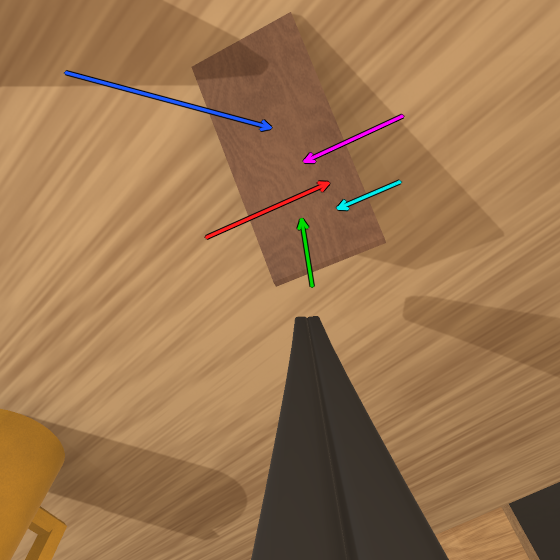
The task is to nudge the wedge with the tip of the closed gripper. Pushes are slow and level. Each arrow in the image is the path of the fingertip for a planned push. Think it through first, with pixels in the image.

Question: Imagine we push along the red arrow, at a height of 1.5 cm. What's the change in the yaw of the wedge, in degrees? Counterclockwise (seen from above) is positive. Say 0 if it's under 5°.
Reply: Center of mass: (294, 172)
Path: (206, 237) to (327, 183)
Looking along the push, its line passes 0.9 cm right of the center of mass.
Pushing on the right turns it counterclockwise.
Answer: 35
